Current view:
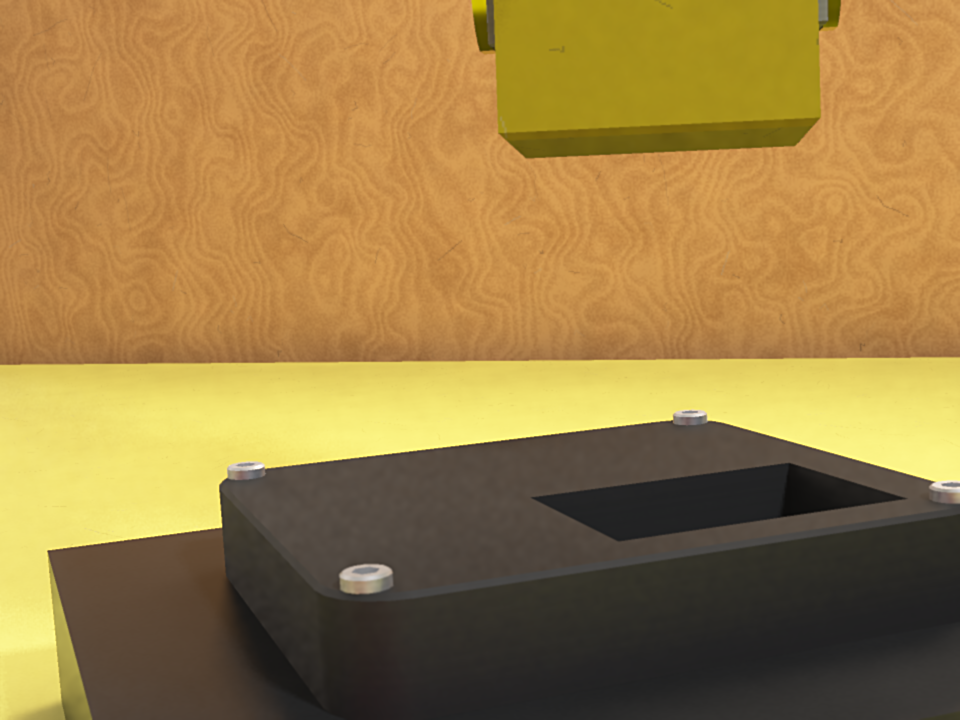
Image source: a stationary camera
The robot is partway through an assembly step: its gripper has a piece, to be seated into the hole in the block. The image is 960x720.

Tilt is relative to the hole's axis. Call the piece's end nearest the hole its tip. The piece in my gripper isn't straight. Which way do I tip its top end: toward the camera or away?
Toward the camera.
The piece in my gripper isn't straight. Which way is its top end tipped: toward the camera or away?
Away from the camera.
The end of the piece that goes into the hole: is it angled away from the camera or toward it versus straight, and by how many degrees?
Toward the camera, 5°
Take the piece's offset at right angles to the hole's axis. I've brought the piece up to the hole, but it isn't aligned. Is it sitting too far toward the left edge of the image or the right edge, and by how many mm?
The left edge, 6 mm
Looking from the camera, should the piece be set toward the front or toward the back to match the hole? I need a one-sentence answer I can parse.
It should be set toward the front.
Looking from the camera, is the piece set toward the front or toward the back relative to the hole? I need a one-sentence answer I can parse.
It is set toward the back.
